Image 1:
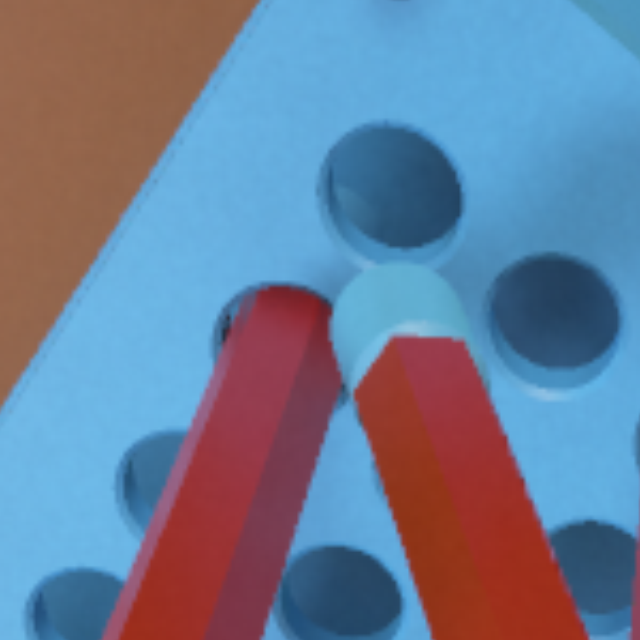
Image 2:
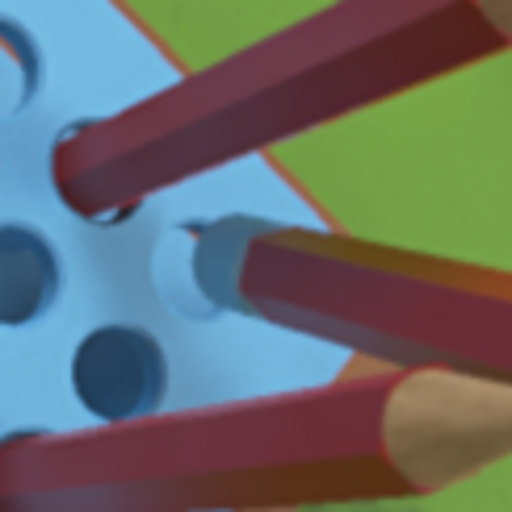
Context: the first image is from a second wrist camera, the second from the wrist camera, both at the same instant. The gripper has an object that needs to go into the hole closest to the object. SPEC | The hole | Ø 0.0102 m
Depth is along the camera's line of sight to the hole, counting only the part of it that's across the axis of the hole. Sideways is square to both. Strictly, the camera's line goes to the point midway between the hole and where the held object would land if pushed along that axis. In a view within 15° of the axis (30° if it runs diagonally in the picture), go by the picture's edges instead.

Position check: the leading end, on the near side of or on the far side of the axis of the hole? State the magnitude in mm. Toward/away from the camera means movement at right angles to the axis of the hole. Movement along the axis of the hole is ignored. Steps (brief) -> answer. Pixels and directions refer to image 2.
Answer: Image 2: leading end at x=233, y=260, hole at x=200, y=269
Image 1: leading end at x=396, y=323, hole at x=393, y=201
Let g be the gap along the axis, d the offset away from image 2's camera, and s the offset downward in image 2
s ≈ 0.1 mm
In image 2 it looks 3.4 mm out along the axis: 0.47 g + 0.89 d = 3.4
In image 1 it looks 7.5 mm out along the axis: 0.33 g - 0.7 d - 0.64 s = 7.5
Solving: g = 14.6 mm, d = -3.9 mm
Answer: Near side, 3.9 mm
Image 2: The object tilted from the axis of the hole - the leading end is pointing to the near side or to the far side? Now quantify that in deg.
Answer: Far side, 8°
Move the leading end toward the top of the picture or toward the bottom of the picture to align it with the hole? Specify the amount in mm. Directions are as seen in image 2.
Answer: Up, 0.1 mm
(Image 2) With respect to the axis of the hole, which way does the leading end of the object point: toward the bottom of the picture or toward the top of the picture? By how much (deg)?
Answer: Up, 12°
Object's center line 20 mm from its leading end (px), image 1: x=442, y=451
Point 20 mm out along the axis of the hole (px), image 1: x=362, y=299
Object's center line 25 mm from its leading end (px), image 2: x=343, y=290
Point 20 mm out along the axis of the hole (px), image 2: x=291, y=241
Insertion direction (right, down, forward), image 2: [-0.49, 0.00, 0.87]
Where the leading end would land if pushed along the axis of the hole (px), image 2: x=169, y=280
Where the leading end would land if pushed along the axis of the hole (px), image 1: x=416, y=251
